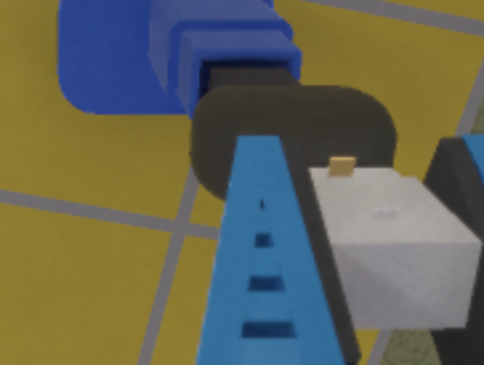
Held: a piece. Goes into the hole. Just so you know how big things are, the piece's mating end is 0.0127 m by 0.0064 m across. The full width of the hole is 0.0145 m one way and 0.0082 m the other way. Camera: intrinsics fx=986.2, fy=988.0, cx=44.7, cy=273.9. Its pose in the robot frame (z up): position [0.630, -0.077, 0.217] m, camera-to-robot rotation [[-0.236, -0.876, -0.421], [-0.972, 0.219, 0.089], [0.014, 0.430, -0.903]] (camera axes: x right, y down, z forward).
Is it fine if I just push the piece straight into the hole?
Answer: Yes. It's lined up and straight, so push it straight in.

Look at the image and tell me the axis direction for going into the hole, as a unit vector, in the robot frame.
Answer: [0.00, 0.00, -1.00]

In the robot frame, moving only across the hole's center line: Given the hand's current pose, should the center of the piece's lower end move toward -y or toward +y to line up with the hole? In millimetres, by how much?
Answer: 0.0 mm

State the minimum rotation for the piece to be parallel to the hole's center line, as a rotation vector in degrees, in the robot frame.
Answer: [0, 0, 0]

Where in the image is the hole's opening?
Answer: [245, 85]

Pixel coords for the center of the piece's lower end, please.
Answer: [245, 86]

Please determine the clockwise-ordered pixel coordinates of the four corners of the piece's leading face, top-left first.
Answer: [211, 68], [282, 68], [278, 103], [208, 103]

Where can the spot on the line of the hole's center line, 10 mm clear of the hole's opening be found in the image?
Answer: [257, 101]

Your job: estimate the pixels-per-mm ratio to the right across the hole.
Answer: 5.9

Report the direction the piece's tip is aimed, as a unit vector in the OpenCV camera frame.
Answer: [-0.01, -0.43, 0.90]

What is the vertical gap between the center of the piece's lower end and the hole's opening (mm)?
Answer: 0.2

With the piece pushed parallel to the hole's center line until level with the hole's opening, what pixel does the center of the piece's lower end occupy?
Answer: [245, 85]
